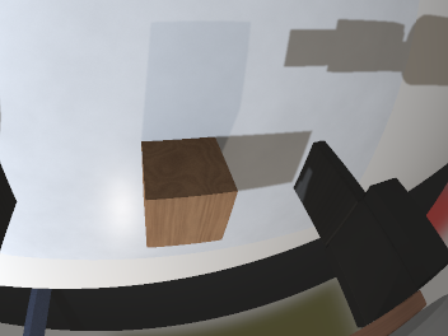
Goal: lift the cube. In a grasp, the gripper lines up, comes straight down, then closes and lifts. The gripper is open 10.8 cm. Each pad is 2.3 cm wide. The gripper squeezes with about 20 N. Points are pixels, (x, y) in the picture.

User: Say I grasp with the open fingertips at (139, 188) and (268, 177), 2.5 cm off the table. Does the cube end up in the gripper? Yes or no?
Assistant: Yes
